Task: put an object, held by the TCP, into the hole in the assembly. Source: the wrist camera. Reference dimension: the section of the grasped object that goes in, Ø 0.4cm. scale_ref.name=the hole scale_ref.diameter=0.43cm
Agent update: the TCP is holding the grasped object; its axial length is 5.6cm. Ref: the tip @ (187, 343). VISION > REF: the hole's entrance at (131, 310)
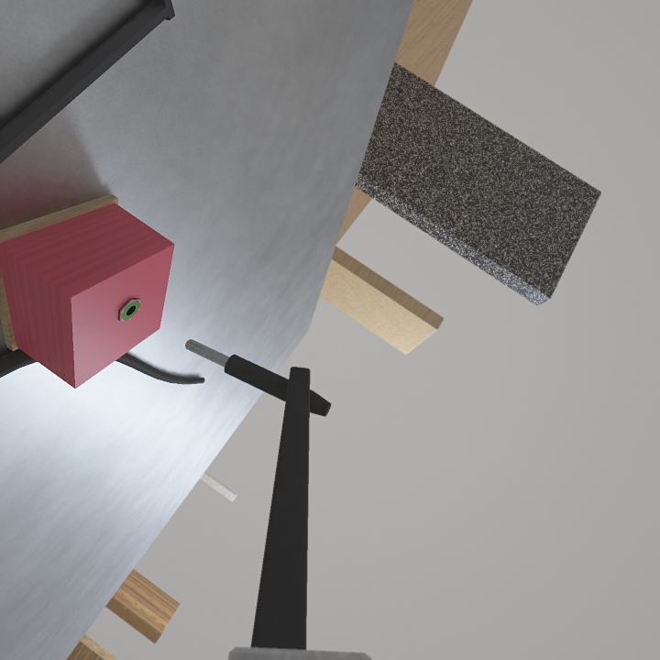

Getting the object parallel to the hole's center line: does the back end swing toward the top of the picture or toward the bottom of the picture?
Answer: Down
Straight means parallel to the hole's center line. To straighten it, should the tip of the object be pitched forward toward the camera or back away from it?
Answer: The tip should be pitched forward toward the camera.
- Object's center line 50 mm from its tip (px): (312, 402)
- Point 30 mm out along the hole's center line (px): (197, 357)
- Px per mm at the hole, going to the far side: 1.3
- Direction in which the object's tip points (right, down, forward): [-0.90, -0.38, 0.23]
